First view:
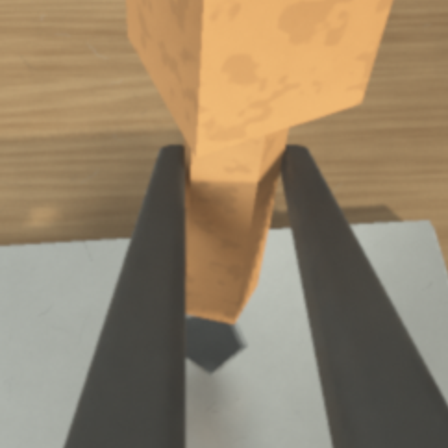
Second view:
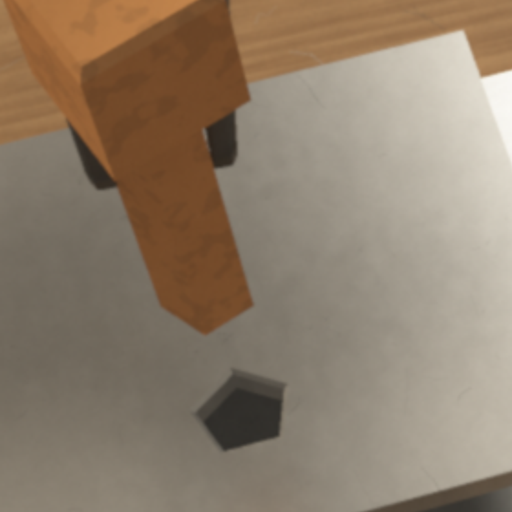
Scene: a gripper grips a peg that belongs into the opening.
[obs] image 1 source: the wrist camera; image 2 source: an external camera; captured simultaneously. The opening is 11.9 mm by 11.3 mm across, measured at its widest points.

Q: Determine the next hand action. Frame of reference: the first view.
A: Swing the peg's tail end 5° to the near side, pivoting on its tip. Roll it 19° clockwise, as seen from its tail end. Shift the peg 2 mm to the far side. Then push it straight in.
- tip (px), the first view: (216, 288)
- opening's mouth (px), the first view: (208, 336)
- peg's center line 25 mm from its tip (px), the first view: (227, 183)
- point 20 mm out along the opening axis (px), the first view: (213, 289)
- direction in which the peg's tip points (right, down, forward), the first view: [-0.02, 0.64, 0.76]
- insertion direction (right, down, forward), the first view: [-0.01, 0.57, 0.82]
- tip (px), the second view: (208, 293)
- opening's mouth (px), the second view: (242, 410)
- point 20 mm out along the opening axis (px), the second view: (217, 323)
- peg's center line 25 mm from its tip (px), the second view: (172, 181)
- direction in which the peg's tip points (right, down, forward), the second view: [0.00, 0.41, 0.91]
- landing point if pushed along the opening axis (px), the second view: (239, 400)
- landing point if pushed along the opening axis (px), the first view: (209, 345)
